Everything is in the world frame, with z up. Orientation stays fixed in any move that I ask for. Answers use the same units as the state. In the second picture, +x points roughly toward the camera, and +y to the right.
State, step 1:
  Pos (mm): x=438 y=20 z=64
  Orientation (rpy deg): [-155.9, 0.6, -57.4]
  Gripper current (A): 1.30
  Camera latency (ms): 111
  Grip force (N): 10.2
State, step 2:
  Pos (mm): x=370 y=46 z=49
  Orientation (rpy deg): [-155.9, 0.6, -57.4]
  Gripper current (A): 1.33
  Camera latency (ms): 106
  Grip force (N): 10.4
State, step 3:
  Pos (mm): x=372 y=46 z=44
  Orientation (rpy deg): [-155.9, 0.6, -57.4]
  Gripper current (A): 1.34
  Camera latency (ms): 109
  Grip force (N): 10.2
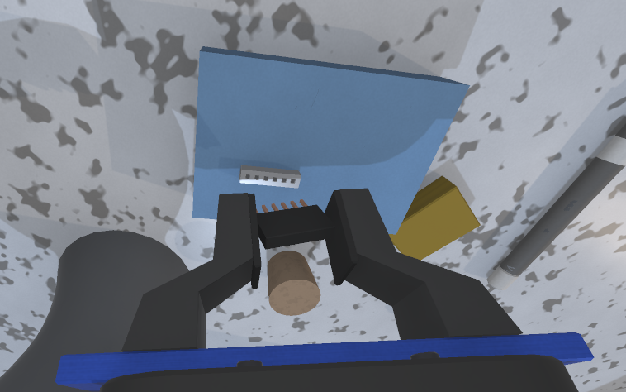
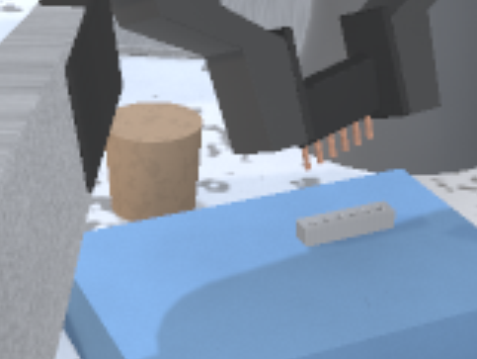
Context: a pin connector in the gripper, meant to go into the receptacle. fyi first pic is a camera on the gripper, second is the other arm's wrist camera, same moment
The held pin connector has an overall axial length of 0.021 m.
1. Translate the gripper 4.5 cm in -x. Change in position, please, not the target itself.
x=-45 y=0 z=0
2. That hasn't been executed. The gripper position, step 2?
x=370 y=46 z=49
